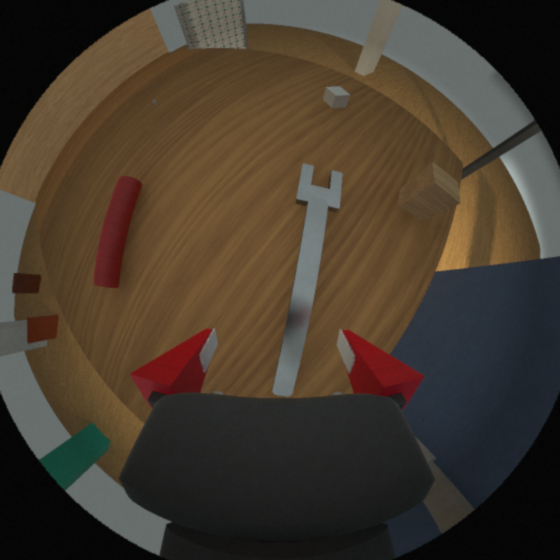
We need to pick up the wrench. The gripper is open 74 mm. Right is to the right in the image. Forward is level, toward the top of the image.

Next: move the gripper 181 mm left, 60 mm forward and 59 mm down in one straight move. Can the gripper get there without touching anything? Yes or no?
No
